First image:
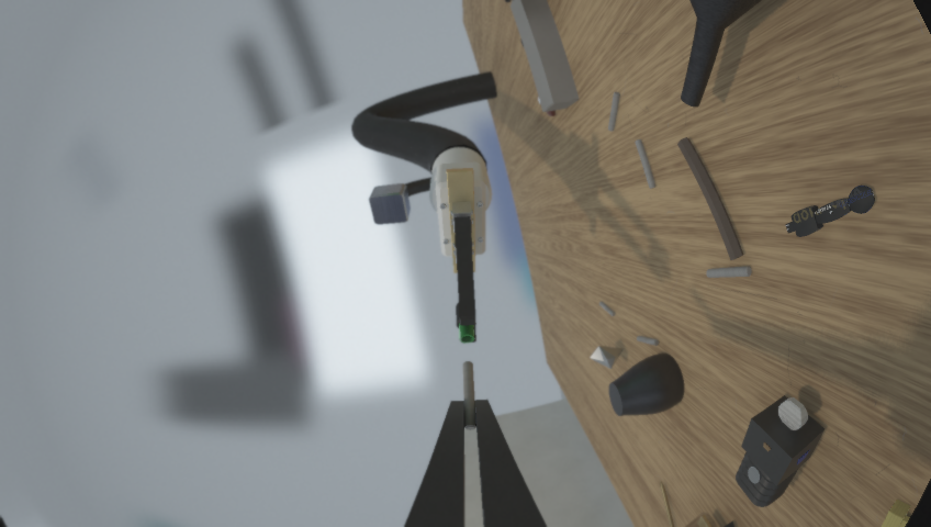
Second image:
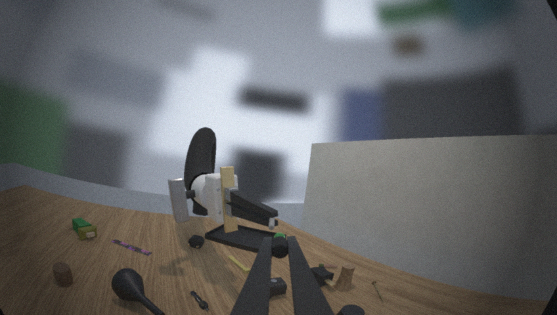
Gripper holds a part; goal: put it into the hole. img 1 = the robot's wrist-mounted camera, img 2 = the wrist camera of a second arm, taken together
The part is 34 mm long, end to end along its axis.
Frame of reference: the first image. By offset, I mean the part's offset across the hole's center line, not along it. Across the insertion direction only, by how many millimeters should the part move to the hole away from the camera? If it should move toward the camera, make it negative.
+7.0 mm

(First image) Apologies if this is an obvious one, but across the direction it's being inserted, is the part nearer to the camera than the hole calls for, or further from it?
nearer
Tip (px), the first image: (467, 363)
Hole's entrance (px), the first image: (466, 339)
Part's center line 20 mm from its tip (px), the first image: (469, 399)
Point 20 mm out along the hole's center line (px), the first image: (468, 370)
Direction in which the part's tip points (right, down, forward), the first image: [-0.01, -0.62, 0.79]
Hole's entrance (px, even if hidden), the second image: (279, 237)
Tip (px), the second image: (271, 227)
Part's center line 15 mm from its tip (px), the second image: (271, 222)
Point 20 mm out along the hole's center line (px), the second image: (279, 227)
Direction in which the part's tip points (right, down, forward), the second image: [-0.02, 0.00, -1.00]
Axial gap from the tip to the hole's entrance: 20.2 mm
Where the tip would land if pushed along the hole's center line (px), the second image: (270, 237)
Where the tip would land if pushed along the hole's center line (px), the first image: (466, 331)
